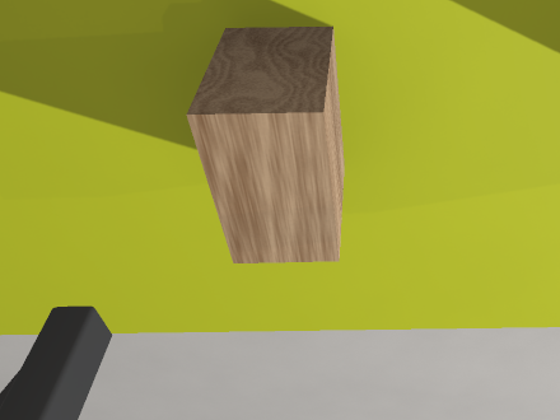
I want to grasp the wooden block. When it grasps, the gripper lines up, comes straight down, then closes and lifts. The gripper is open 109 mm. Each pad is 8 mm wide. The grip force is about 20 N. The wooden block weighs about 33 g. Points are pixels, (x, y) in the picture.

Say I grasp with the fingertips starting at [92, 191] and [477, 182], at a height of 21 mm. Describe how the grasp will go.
It's held firmly, and lifts cleanly.
